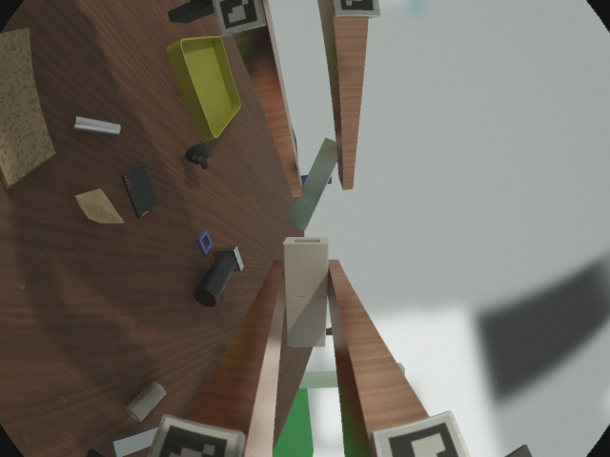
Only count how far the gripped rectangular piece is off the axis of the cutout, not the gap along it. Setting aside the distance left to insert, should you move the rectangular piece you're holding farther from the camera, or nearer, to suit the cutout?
Nearer
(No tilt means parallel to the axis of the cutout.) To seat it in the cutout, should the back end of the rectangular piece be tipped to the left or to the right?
left
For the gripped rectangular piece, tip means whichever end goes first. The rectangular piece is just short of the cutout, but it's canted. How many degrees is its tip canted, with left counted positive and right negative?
+24°
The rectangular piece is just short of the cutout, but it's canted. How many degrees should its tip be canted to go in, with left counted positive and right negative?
-24°
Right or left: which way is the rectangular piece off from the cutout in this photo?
It's off to the left.
